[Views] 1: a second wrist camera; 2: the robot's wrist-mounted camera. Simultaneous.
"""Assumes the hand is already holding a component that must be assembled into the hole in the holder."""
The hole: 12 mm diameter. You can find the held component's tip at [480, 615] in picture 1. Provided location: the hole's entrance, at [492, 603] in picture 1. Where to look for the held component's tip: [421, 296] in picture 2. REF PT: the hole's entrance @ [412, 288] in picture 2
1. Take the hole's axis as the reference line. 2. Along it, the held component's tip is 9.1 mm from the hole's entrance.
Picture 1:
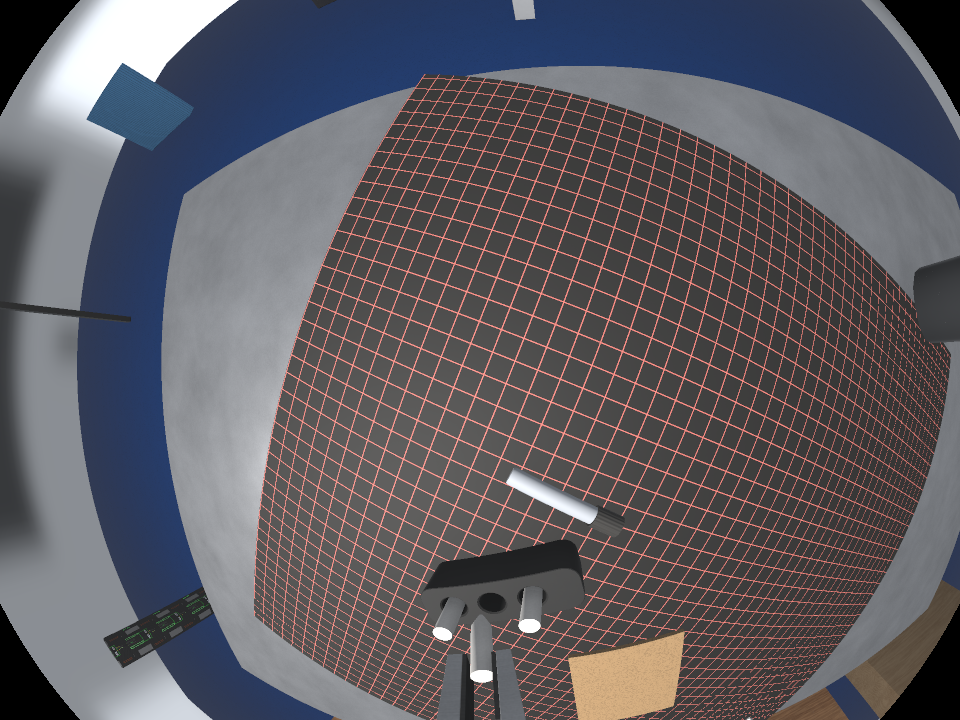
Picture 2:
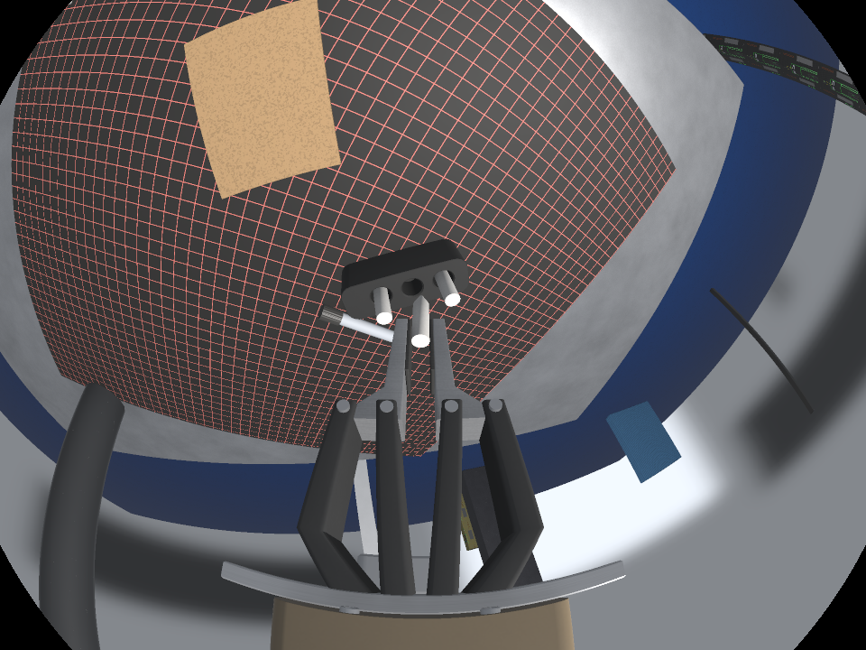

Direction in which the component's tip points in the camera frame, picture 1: [-0.01, 0.02, 1.00]
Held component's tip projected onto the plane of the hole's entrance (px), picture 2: [418, 287]
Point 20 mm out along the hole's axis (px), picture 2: [418, 310]
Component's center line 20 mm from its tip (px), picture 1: [481, 648]
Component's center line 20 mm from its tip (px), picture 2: [420, 320]
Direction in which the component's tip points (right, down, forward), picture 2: [-0.02, -0.65, 0.76]
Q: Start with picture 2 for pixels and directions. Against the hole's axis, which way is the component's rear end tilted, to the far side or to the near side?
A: Near side
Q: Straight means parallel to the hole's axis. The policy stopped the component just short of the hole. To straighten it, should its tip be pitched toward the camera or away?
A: Its tip should be pitched toward the camera.
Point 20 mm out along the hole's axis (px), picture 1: [483, 632]
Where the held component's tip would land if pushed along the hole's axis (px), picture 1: [484, 603]
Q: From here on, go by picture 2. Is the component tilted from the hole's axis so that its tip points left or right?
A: Right
